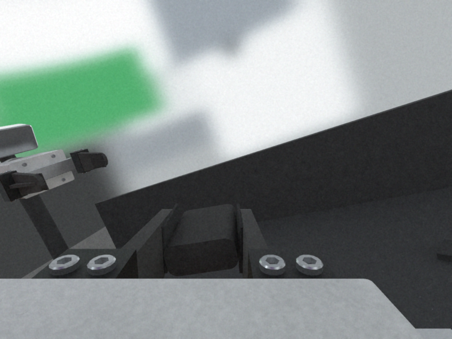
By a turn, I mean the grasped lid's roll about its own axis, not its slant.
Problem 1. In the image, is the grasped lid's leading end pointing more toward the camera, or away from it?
Away
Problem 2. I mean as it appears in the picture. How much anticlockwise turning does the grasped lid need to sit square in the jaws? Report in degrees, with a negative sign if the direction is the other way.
-11
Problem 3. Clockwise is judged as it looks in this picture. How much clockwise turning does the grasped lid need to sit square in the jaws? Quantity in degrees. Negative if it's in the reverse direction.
11
